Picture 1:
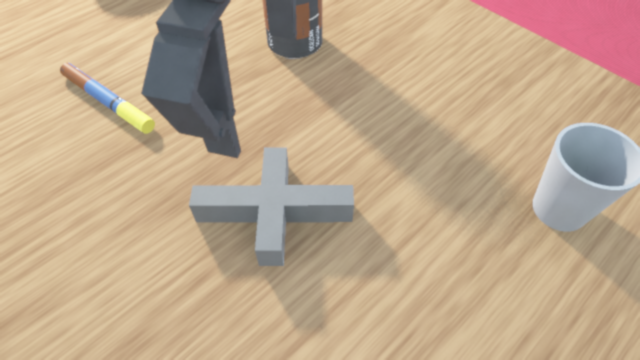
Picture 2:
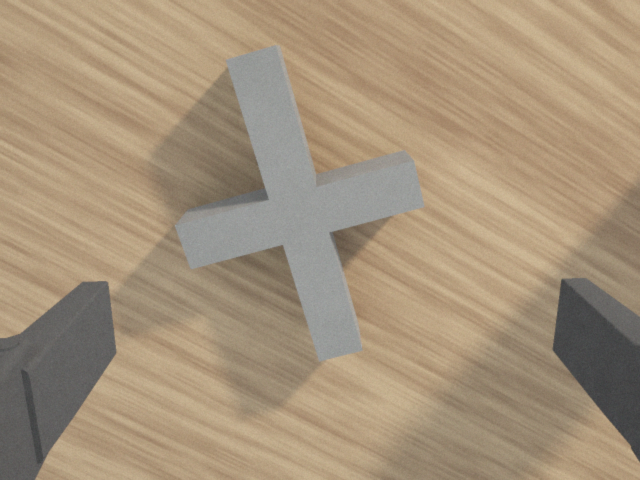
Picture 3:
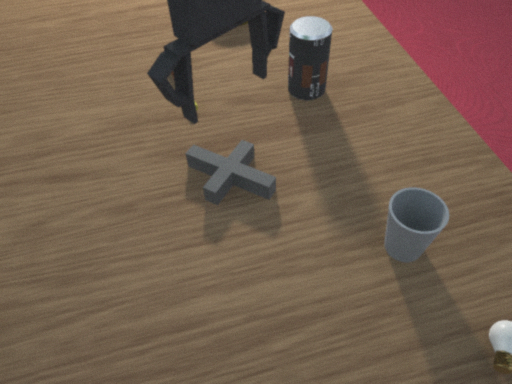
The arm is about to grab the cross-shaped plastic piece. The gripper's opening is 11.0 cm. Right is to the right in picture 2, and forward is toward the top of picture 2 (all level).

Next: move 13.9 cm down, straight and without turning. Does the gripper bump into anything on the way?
Yes

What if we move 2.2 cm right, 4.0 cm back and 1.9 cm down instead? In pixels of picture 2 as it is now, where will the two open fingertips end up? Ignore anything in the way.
(219, 413) and (588, 410)

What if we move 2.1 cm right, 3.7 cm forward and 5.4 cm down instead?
(222, 139) and (571, 137)

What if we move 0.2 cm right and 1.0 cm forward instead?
(116, 279) and (569, 276)
